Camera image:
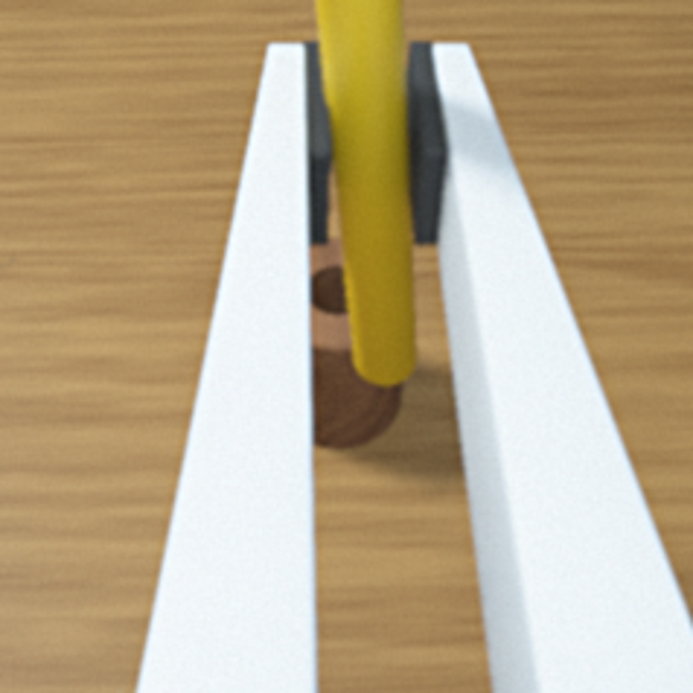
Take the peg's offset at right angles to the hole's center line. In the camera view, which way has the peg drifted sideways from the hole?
To the right
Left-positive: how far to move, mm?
5.7 mm
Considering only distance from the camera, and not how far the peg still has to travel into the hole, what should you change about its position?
Move it farther from the camera
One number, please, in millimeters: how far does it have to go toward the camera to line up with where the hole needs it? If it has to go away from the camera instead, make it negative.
-14.9 mm
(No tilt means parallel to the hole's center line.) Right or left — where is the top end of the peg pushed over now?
It is pushed over to the left.
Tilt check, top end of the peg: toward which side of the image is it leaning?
Left
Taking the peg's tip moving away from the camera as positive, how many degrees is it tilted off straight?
6°
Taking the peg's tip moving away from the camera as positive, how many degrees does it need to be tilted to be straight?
-6°
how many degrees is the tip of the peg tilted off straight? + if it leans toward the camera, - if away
-6°
